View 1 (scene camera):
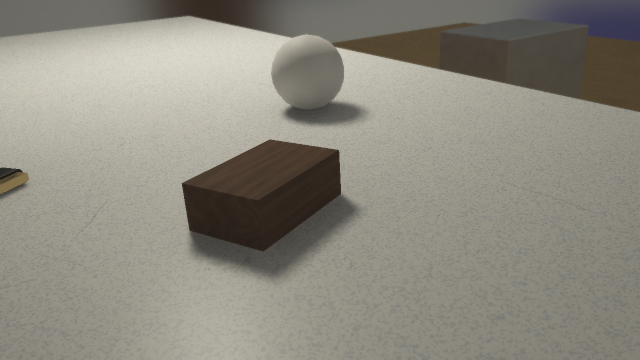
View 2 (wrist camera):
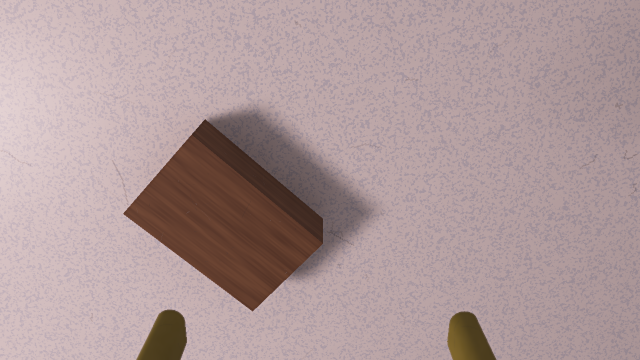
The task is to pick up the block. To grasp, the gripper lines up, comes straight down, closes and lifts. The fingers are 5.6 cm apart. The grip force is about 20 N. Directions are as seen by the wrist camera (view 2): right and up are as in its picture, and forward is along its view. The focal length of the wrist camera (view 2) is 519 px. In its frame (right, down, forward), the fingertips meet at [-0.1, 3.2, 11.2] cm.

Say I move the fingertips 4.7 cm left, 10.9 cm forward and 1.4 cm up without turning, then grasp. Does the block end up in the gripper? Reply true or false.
false

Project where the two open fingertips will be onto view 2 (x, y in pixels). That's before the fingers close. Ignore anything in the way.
[142, 221] and [273, 222]

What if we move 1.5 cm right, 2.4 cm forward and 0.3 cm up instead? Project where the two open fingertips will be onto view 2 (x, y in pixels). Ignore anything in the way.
[268, 288] and [482, 290]

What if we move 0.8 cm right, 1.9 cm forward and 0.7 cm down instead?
[237, 334] and [459, 336]
